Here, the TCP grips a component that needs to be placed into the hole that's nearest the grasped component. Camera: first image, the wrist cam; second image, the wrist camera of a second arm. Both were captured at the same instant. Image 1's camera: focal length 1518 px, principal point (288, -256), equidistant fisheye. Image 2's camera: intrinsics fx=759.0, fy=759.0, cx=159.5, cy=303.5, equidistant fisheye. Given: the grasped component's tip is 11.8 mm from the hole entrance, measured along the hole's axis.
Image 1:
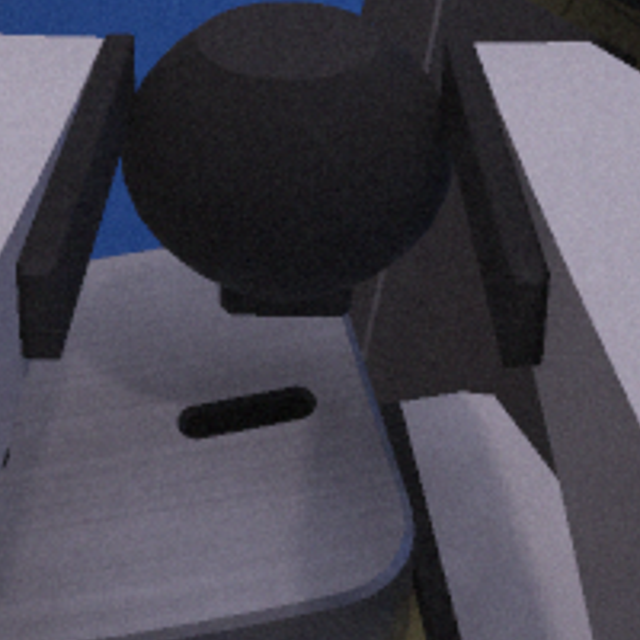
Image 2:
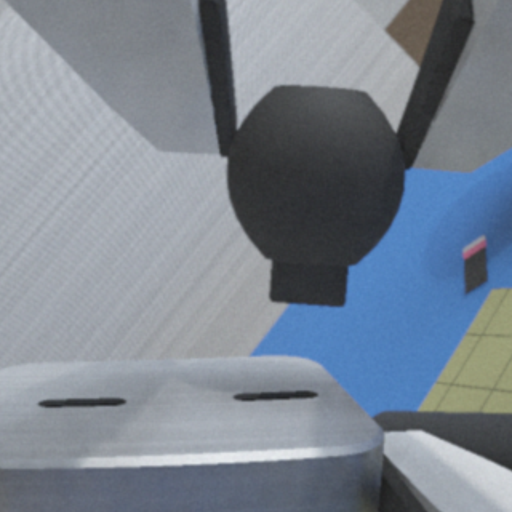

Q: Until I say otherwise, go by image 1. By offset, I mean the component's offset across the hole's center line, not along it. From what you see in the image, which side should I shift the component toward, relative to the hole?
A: The left
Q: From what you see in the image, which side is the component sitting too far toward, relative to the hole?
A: The right
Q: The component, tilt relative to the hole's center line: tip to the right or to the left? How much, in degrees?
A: left, 3.1°
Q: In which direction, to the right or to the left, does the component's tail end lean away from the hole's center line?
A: right
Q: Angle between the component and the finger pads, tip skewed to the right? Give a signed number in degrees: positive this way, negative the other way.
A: 0.0
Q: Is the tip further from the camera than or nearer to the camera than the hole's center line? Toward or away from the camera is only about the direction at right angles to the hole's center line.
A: further
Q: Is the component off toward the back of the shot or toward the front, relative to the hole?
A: Toward the back
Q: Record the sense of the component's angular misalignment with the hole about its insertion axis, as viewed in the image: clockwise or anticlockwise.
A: clockwise
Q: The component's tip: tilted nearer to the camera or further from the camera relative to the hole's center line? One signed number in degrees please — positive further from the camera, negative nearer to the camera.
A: -0.6
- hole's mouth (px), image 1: (246, 412)
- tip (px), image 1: (286, 306)
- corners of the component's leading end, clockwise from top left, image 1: (224, 295), (347, 297), (348, 317), (223, 315)
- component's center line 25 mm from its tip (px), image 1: (288, 62)
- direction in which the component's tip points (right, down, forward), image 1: [-0.01, 0.86, 0.51]
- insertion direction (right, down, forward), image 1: [0.05, 0.85, 0.52]
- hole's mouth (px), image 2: (276, 395)
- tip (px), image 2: (307, 303)
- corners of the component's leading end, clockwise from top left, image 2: (271, 299), (342, 305), (343, 307), (271, 302)
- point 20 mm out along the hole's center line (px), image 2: (279, 240)
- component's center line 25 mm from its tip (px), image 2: (319, 104)
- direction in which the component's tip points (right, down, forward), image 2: [-0.04, 0.98, 0.20]
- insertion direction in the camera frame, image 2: [0.01, 0.98, 0.20]
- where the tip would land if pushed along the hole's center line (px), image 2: (304, 392)
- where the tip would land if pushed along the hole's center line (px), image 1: (293, 393)
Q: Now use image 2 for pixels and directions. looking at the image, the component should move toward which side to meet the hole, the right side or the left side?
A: the left side
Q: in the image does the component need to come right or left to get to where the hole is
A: left
